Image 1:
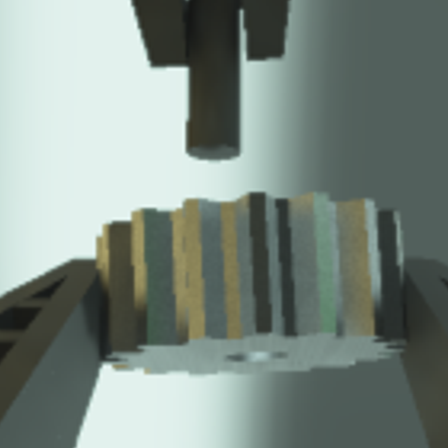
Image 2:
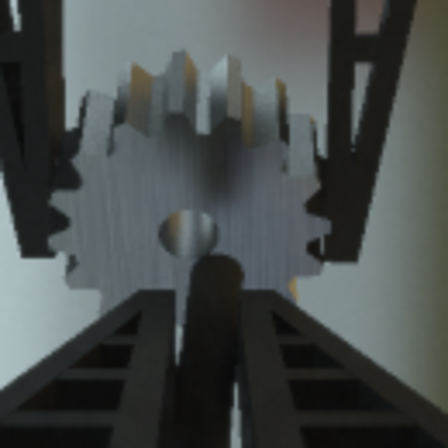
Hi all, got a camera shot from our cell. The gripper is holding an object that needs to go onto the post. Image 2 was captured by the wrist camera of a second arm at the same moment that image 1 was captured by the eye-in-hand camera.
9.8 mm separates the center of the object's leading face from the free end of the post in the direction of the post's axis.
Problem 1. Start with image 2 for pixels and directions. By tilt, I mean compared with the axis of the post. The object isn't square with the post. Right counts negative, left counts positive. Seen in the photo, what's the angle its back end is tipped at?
3°

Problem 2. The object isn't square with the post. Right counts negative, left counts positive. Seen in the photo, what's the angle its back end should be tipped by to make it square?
-3°
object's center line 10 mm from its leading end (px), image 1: (252, 310)
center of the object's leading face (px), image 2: (189, 235)
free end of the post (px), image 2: (217, 274)
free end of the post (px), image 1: (213, 153)
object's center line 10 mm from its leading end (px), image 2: (190, 193)
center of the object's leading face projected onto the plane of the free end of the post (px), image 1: (248, 155)
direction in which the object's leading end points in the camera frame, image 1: [-0.05, -0.98, 0.18]

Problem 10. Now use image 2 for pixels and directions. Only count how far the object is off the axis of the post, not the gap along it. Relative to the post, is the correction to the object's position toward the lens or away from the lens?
Toward the lens
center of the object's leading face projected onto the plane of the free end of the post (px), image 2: (182, 279)
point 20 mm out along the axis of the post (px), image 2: (226, 187)

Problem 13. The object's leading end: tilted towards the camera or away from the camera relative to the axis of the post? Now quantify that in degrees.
1° towards
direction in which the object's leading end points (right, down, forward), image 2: [-0.01, 0.64, -0.77]
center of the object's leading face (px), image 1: (248, 231)
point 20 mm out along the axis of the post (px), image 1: (212, 310)
